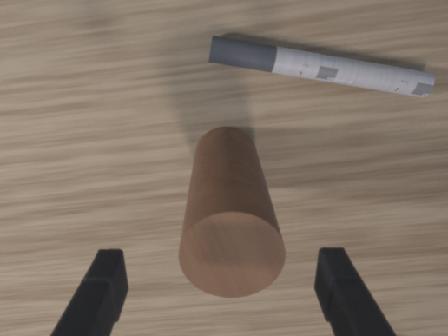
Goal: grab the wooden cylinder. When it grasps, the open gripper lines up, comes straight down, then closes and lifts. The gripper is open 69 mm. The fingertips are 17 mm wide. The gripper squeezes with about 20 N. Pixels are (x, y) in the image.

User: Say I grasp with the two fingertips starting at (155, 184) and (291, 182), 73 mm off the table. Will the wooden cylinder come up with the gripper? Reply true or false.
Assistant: true
